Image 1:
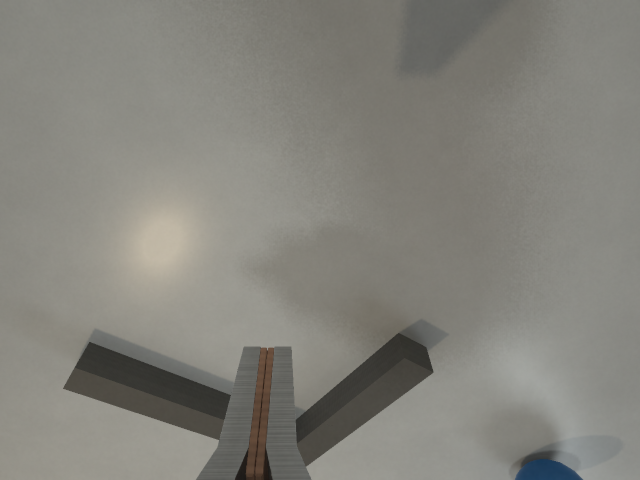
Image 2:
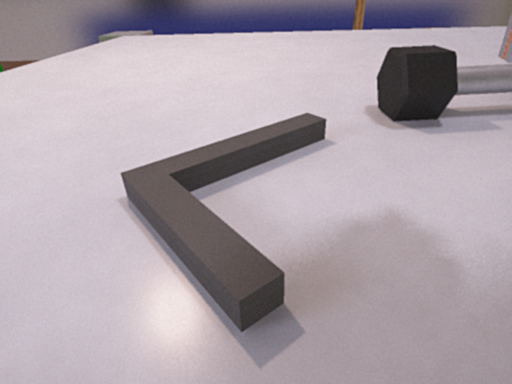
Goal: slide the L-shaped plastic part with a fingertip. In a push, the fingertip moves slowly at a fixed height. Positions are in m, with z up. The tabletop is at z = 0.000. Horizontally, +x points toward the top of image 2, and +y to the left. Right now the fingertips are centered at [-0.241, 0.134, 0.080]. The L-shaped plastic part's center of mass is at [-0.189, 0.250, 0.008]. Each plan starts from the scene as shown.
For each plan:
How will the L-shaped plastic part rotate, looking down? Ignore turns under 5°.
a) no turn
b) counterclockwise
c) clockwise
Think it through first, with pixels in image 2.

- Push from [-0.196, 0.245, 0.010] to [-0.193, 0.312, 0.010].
Center of mass: [225, 178]
Path: [233, 180] to [120, 182]
Looking along the push, its line passes 0.006 m left of the center of mass.
Pushing on the left turns it clockwise.
Answer: c

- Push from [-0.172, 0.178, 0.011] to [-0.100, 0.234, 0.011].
Center of mass: [225, 178]
Path: [340, 157] to [254, 121]
Looking along the push, its line passes 0.068 m right of the center of mass.
Pushing on the right turns it counterclockwise.
Answer: b

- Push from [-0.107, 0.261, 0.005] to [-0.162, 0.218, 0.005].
Center of mass: [225, 178]
Path: [221, 132] to [277, 161]
Looking along the push, its line passes 0.042 m left of the center of mass.
Pushing on the left turns it clockwise.
Answer: c

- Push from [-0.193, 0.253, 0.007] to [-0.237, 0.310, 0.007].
Center of mass: [225, 178]
Path: [220, 184] to [94, 235]
Looking along the push, its line passes 0.002 m left of the center of mass.
That leaves almost no lever to turn it.
Answer: a

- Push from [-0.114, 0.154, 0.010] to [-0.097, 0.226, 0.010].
Center of mass: [225, 178]
Path: [356, 124] to [263, 119]
Looking along the push, its line passes 0.095 m right of the center of mass.
Pushing on the right turns it counterclockwise.
Answer: b
